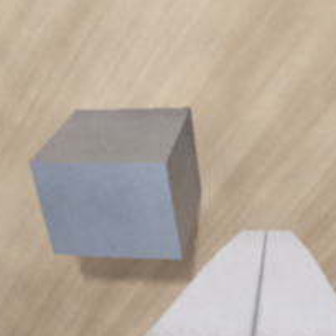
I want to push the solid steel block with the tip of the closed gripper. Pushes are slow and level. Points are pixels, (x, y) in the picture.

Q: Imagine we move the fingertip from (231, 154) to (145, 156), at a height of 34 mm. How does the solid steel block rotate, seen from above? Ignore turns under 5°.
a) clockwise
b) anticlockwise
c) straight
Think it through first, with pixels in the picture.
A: In the picture, it goes mostly left.
The center of mass is at (123, 179). Projected to the push's height, it's at (114, 194).
The push's line passes above the center of mass.
Pushing left, above the center of mass, turns it counterclockwise.
Answer: b
